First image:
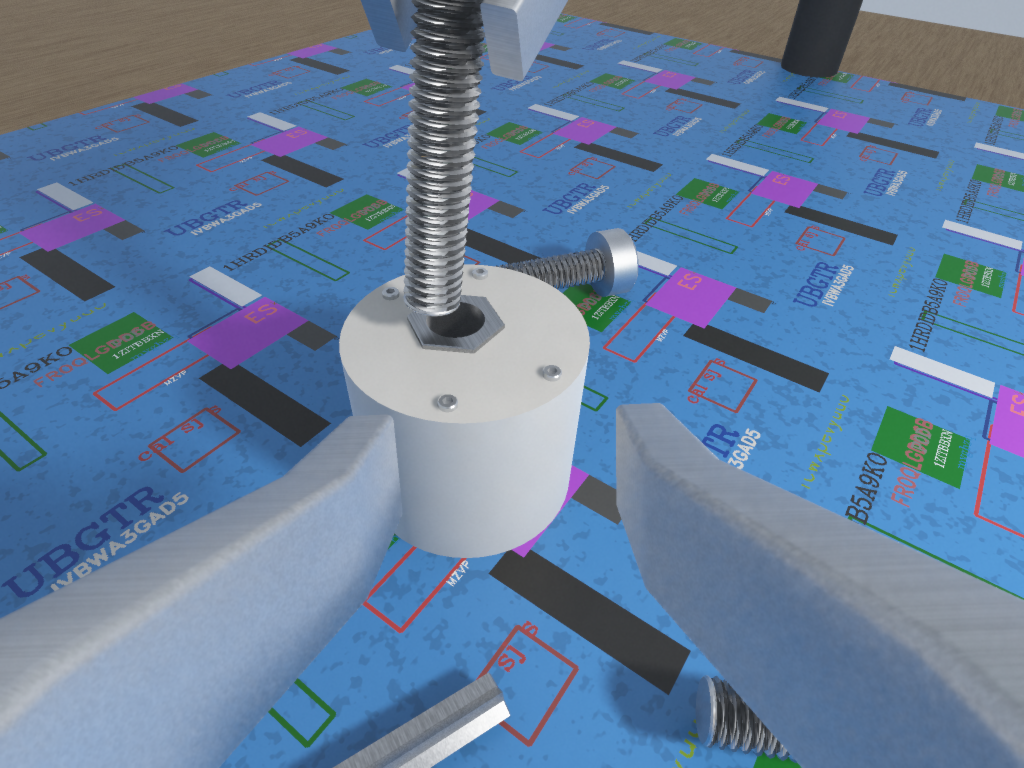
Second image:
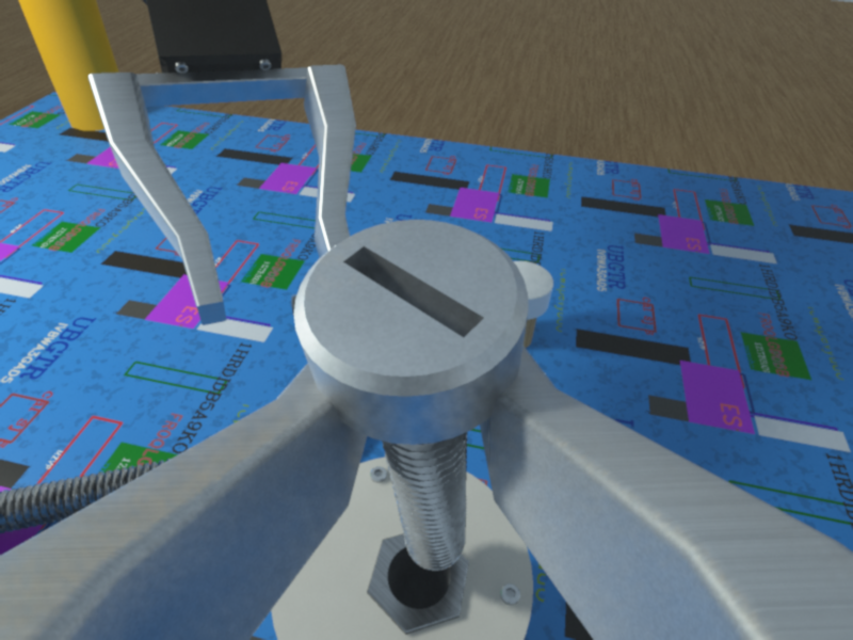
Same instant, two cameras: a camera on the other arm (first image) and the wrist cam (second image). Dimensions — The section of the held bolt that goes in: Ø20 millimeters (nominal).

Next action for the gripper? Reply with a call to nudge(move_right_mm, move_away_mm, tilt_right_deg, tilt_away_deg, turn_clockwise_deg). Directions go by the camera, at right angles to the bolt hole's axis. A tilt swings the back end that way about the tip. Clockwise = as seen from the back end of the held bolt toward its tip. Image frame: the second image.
nudge(-4.8, -7.3, 4, 6, 0)
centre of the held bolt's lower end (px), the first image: (431, 301)
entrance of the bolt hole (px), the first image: (455, 319)
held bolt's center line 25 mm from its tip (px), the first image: (436, 234)
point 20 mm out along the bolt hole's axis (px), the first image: (453, 272)
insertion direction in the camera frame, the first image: [-0.03, 0.72, 0.69]
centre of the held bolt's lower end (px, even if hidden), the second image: (435, 540)
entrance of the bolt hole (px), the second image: (419, 575)
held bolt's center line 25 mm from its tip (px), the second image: (432, 512)
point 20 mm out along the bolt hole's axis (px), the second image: (419, 549)
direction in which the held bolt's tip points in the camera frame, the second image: [0.05, 0.64, 0.77]
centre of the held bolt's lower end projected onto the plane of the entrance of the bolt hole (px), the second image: (434, 554)
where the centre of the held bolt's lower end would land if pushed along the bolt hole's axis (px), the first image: (433, 326)
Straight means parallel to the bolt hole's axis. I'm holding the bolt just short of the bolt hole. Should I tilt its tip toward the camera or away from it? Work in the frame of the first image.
Away from the camera.
